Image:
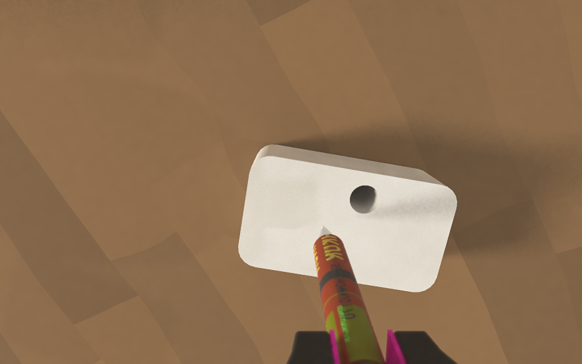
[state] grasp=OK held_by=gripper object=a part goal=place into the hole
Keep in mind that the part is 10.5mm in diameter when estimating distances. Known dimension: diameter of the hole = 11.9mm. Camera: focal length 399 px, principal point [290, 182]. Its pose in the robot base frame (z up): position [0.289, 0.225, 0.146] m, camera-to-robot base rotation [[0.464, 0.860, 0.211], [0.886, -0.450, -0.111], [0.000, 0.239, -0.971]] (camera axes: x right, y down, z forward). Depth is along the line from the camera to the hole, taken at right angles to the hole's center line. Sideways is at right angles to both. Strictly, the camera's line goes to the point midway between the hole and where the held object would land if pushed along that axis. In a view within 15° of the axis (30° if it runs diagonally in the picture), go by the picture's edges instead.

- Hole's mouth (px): [364, 199]
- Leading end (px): [323, 226]
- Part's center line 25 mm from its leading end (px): [330, 254]
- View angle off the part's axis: 21.4°
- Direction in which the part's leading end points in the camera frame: [-0.01, -0.25, 0.97]
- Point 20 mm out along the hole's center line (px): [374, 215]
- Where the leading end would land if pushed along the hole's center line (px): [321, 219]
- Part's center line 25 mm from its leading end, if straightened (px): [329, 253]
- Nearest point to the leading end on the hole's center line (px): [368, 205]

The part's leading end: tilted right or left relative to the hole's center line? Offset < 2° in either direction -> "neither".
neither

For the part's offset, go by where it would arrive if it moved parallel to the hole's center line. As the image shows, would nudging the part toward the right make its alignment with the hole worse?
No

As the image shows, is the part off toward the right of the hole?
No

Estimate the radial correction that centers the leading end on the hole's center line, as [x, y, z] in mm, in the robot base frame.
[0.4, 19.1, 0.0]

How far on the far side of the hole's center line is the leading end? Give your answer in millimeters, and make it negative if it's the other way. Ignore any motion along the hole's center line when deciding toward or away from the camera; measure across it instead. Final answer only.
1.2

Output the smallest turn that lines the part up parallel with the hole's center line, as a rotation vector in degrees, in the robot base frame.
[0, -1, 0]
